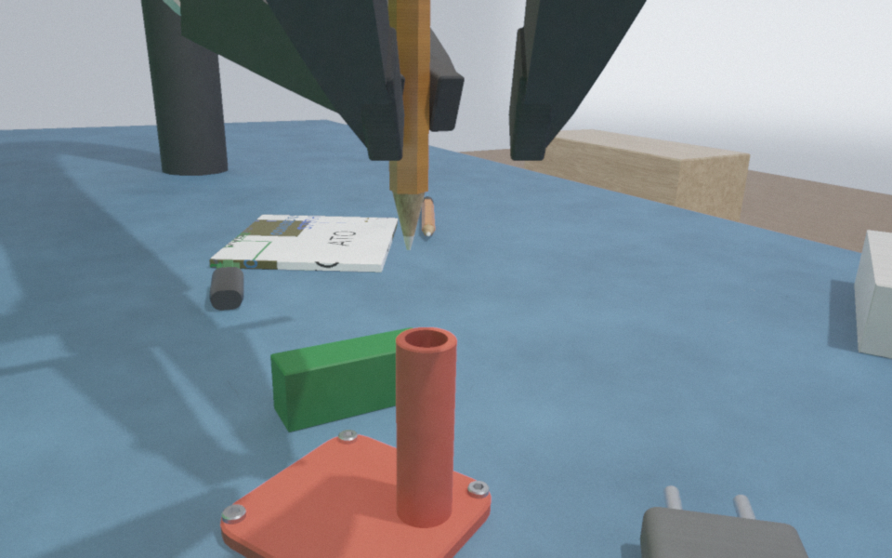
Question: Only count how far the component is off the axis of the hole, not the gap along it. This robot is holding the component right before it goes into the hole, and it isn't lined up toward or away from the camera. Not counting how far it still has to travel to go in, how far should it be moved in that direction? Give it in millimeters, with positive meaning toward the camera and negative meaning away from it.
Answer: +10.1 mm
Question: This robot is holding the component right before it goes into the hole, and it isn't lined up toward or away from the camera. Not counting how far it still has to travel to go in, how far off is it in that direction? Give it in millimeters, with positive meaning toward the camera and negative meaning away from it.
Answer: -10.1 mm
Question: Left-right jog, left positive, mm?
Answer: -4.7 mm
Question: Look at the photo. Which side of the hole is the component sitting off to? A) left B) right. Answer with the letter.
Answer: A
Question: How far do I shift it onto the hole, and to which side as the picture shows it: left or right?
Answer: 4.7 mm to the right
